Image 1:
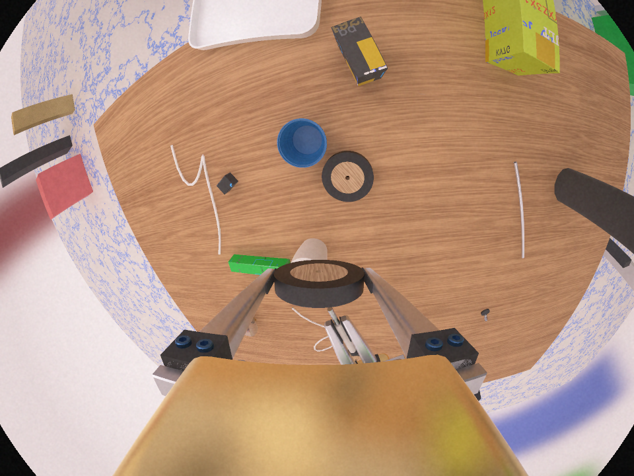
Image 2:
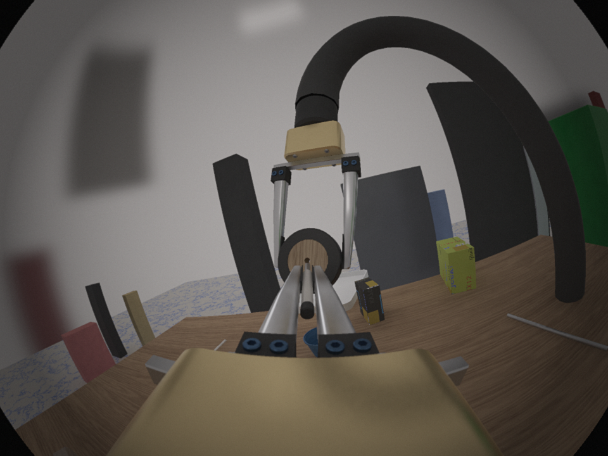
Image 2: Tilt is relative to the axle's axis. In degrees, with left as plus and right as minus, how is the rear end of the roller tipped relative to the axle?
-20°
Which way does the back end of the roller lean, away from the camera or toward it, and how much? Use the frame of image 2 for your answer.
Away from the camera, 23 degrees.
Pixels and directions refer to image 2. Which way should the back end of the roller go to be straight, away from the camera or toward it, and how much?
Toward the camera, 23 degrees.
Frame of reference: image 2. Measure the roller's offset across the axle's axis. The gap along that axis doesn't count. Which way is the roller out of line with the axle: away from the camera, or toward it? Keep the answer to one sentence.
It is out of line away from the camera.
